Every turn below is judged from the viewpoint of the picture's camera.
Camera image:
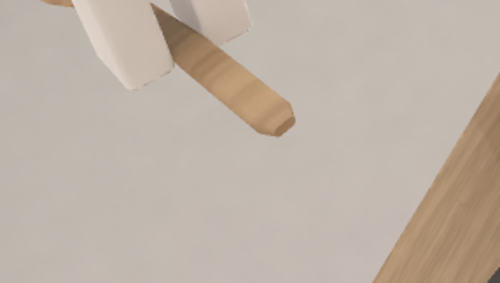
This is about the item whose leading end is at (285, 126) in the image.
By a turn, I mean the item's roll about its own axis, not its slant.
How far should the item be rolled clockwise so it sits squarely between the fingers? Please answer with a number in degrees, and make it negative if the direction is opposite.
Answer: 10

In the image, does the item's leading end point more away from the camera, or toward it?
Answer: Toward

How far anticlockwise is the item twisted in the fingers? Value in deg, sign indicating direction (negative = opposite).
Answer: 10
